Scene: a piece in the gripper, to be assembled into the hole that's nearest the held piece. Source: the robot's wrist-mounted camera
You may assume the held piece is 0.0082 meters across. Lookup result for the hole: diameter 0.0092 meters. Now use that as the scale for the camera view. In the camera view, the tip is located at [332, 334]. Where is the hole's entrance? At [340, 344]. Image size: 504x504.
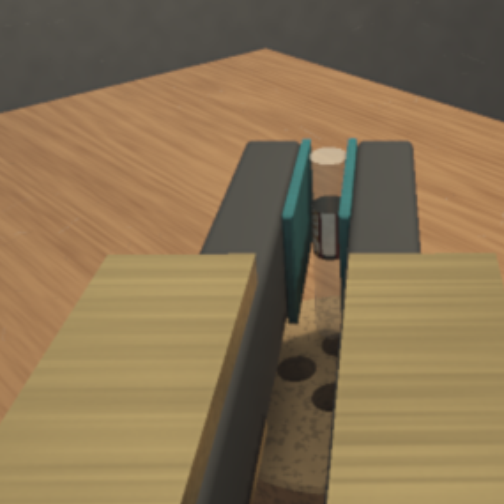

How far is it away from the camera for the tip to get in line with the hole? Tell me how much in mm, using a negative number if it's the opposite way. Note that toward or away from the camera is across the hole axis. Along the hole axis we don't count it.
-4

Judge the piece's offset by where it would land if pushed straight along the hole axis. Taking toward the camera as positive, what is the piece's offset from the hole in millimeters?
-4 mm

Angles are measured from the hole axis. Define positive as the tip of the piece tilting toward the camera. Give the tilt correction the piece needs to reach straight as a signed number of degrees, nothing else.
4

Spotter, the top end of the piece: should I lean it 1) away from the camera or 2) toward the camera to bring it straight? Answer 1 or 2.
1
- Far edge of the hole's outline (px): [340, 333]
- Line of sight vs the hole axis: 53 degrees

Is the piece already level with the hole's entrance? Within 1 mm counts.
Yes
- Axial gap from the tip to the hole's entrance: 0 mm
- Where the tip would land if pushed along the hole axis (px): [332, 335]
